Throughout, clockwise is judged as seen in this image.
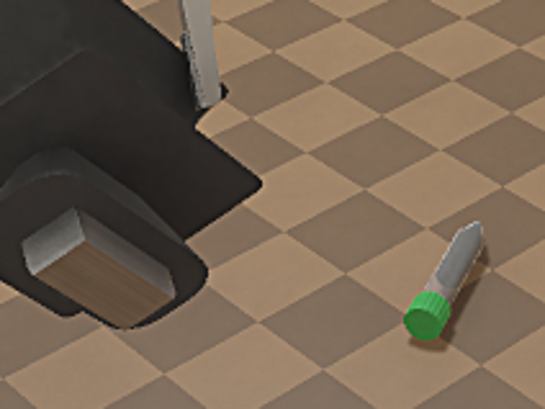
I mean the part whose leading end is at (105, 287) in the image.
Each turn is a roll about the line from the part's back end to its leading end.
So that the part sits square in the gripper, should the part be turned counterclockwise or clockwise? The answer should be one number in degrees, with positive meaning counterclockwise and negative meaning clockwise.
-32
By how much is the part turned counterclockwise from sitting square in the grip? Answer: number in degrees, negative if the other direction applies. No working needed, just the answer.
32
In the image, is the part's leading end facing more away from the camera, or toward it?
Toward
